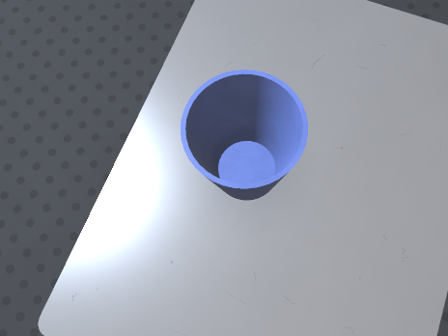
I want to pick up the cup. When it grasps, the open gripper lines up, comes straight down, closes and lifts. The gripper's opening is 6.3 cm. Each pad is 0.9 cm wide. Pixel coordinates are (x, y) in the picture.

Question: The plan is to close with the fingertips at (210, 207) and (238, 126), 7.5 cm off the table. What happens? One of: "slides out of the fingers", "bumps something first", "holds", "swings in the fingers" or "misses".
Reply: holds
